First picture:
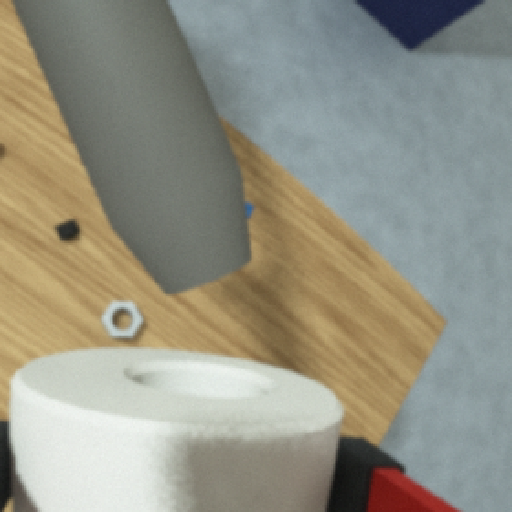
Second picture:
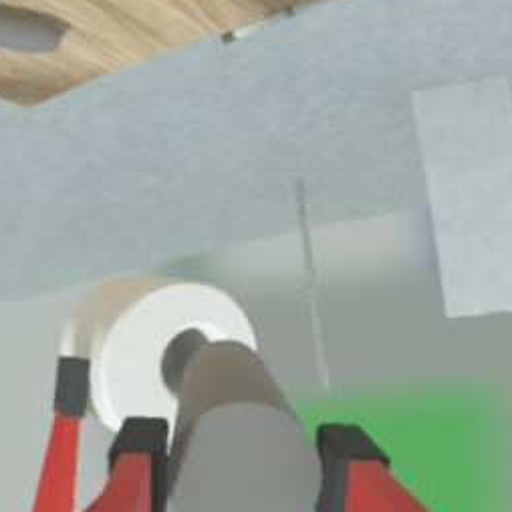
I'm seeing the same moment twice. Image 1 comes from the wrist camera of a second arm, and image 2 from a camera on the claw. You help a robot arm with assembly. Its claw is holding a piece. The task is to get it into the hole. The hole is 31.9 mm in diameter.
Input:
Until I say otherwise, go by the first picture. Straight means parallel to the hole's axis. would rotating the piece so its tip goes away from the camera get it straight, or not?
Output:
no
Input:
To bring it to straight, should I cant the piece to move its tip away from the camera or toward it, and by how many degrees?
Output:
Tip toward the camera, 7°
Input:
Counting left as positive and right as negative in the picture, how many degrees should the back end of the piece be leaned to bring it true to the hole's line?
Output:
-28°
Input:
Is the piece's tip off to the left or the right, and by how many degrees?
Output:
The right, 28°
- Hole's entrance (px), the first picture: (200,377)
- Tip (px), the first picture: (208,275)
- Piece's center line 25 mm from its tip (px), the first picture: (164,173)
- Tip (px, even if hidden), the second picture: (223,373)
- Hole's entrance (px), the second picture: (197,364)
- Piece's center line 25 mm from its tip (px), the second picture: (225,384)
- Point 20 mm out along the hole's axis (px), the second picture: (220,372)
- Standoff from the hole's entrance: 23.4 mm
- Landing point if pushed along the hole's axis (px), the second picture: (195,364)
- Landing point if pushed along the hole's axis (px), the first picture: (197,376)
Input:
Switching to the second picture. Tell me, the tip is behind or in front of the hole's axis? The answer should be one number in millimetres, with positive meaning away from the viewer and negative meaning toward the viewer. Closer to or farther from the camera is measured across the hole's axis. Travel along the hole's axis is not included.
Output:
-0.8
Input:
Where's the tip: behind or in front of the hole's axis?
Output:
In front
